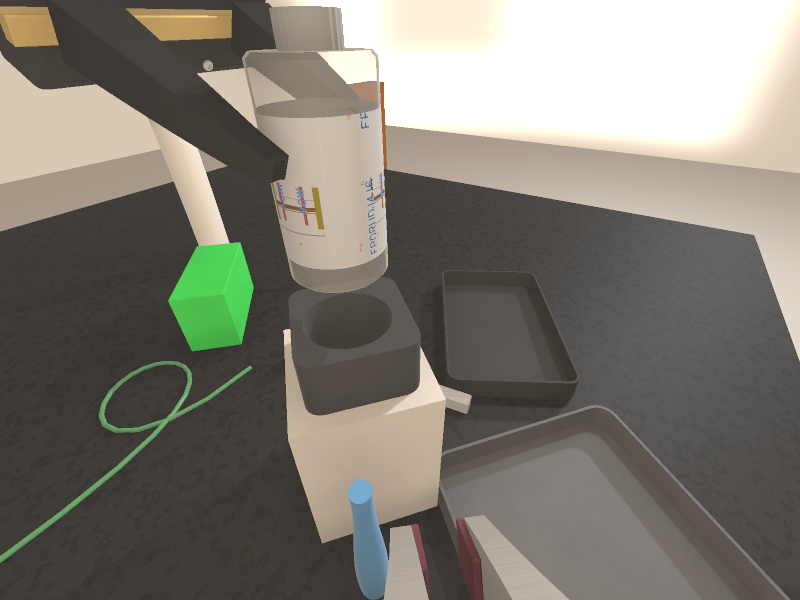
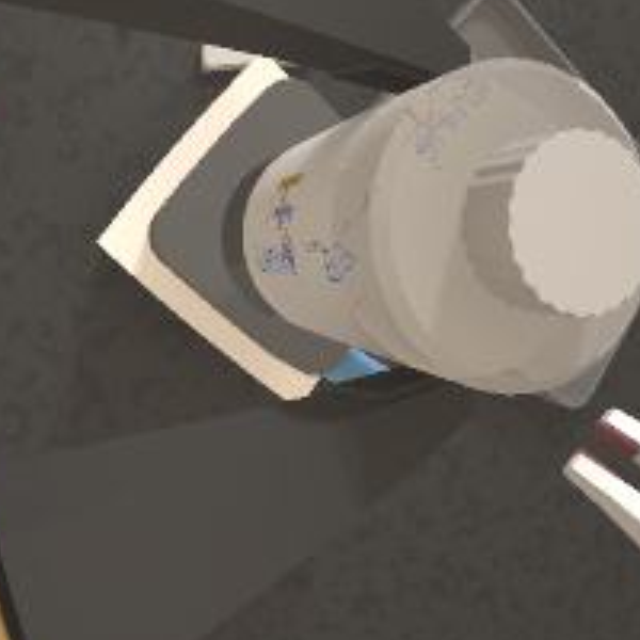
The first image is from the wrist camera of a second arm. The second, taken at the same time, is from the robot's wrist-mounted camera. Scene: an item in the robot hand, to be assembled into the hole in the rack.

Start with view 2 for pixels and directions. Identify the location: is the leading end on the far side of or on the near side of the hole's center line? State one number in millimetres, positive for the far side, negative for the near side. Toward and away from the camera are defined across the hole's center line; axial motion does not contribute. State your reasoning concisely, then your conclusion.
View 2: leading end at (333, 235), hole at (302, 237)
View 1: leading end at (340, 267), hole at (347, 318)
Let g be the gap along the axis, d the offset away from view 2's camera, and s the offset downward in view 2
s ≈ -0.1 mm
In view 2 it looks 8.2 mm out along the axis: 0.27 g + 0.96 d = 8.2
In view 1 it looks 26.1 mm out along the axis: 0.79 g - 0.4 d - 0.46 s = 26.1
Solving: g = 32.7 mm, d = -0.6 mm
Answer: -0.6
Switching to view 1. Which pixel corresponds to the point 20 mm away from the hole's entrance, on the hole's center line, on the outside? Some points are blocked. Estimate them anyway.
(344, 289)
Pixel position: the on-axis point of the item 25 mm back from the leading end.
(334, 222)
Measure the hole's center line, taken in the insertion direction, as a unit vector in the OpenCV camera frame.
[0.01, 0.82, 0.58]
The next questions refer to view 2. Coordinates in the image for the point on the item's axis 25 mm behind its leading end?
(367, 233)
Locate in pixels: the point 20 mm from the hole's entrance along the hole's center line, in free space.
(321, 236)
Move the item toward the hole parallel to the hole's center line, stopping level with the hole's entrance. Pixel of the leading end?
(300, 237)
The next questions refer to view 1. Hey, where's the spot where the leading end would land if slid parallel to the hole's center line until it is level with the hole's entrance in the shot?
(347, 318)
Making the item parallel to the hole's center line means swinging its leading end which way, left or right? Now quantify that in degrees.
0 degrees
